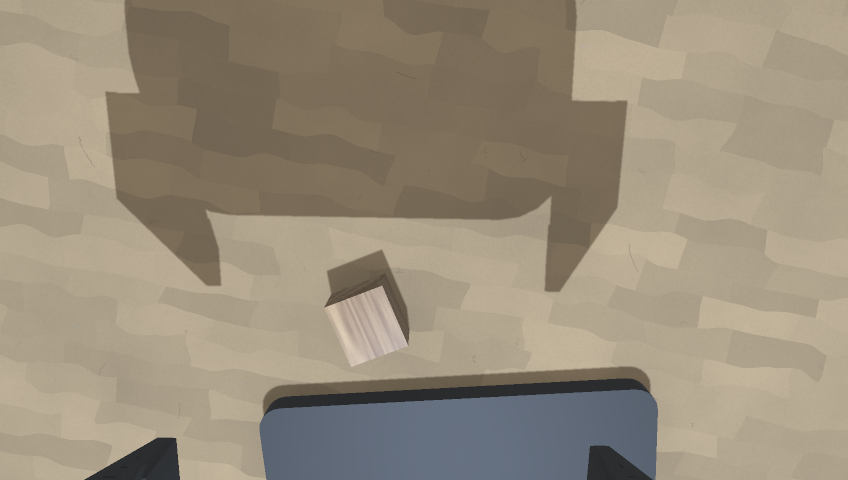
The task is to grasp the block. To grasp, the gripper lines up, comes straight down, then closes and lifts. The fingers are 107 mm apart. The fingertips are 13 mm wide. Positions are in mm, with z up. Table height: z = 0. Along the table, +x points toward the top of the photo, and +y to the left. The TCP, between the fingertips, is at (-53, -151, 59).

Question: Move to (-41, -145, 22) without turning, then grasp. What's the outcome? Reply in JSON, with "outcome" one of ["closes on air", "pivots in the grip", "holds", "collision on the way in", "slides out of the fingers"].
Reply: {"outcome": "closes on air"}

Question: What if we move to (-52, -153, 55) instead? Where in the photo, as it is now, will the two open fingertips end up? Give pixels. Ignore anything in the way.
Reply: (193, 449) and (591, 456)
